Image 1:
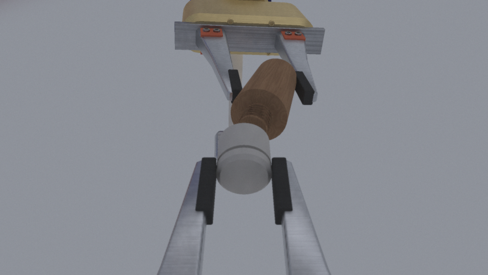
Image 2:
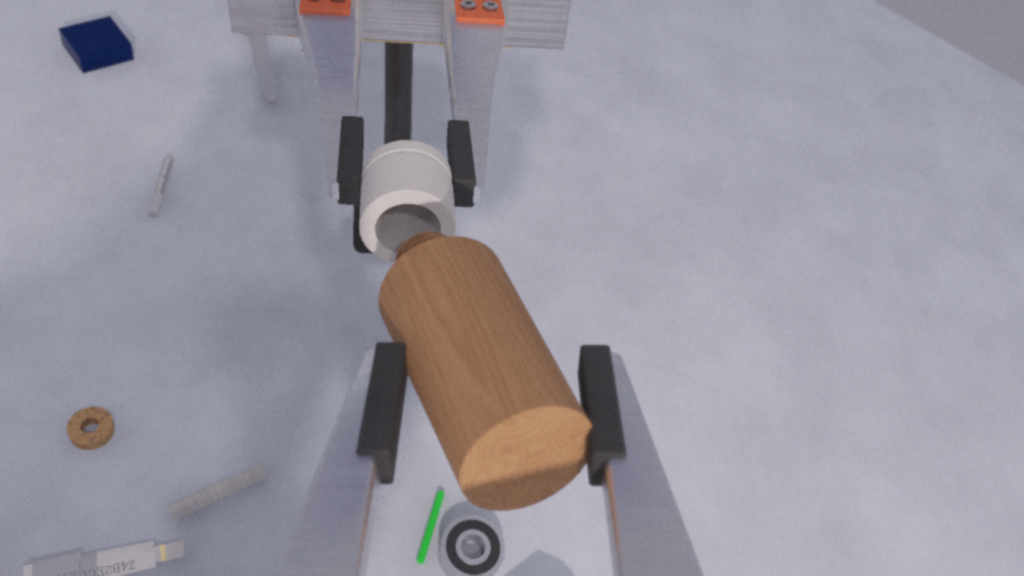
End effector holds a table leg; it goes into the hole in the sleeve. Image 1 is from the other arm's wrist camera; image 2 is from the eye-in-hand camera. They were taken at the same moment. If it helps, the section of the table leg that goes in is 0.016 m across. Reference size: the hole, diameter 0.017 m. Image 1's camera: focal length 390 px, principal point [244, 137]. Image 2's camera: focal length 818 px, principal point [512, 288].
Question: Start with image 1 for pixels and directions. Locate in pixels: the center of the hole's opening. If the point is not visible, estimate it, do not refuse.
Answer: [243, 143]
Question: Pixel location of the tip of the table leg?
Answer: [252, 129]
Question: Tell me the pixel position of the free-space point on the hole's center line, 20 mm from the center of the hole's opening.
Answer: [243, 119]
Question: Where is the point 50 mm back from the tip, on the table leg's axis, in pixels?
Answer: [270, 90]
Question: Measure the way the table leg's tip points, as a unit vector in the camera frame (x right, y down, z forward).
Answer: [-0.24, 0.49, -0.84]
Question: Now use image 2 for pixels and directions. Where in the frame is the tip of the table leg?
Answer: [424, 256]
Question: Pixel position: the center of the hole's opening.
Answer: [408, 229]
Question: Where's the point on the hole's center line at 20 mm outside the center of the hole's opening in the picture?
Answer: [409, 283]
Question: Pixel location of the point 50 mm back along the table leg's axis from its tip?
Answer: [491, 387]
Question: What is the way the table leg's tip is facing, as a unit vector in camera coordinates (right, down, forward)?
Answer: [-0.35, -0.57, 0.74]
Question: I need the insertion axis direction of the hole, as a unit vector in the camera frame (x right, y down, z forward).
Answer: [-0.11, -0.69, 0.72]
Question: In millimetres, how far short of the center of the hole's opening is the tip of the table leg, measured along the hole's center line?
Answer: 8.5 mm
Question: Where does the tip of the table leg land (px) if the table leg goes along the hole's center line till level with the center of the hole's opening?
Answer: [423, 234]
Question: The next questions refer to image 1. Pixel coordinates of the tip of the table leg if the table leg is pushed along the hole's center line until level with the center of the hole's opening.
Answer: [252, 140]
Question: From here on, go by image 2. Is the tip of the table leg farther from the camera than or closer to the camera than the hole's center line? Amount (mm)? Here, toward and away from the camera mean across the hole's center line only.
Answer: Farther, 1.9 mm
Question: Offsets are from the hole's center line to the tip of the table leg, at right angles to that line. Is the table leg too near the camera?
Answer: No
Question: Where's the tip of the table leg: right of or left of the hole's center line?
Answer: Right
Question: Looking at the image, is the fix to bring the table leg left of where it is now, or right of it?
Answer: The fix is to bring it left.
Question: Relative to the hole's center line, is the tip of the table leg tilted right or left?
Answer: Left
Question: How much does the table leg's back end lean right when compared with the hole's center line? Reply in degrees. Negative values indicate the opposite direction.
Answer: 14.2
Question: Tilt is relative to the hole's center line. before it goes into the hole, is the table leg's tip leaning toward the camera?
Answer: no
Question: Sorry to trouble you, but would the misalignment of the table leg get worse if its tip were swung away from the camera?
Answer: Yes
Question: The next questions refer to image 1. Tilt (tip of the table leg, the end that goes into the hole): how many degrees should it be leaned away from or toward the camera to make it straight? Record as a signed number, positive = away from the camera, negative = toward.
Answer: 8.3°
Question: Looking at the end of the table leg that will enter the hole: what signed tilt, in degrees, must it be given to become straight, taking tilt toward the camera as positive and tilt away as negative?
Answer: -8.3°
